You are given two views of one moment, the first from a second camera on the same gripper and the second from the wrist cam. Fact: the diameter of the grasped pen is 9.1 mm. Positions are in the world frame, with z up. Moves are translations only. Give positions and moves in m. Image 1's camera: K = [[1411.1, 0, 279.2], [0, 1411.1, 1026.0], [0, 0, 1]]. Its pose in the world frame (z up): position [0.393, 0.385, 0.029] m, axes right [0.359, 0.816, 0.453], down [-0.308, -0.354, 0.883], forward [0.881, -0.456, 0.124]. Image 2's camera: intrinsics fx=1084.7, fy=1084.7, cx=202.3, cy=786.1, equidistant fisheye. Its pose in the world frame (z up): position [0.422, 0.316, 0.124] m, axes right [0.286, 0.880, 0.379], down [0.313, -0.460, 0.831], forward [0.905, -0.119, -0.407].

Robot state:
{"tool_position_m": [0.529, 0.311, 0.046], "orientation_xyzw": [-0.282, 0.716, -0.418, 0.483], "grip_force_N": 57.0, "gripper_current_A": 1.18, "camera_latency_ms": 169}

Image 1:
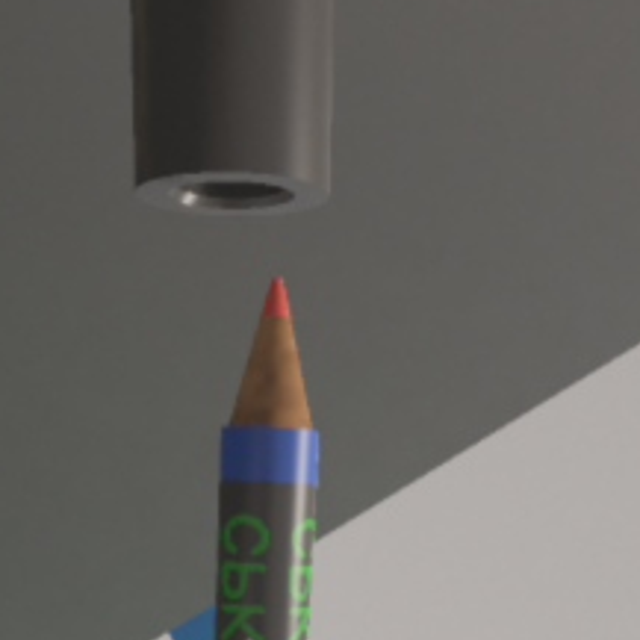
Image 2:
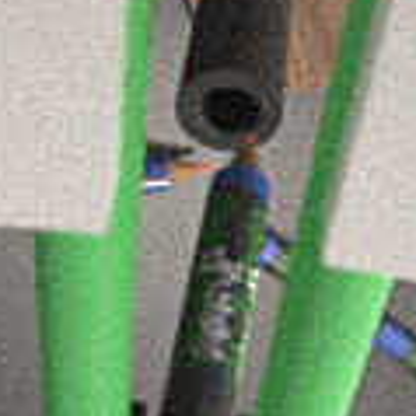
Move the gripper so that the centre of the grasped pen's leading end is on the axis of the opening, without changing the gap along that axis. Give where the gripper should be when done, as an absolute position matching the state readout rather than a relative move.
[0.528, 0.308, 0.044]
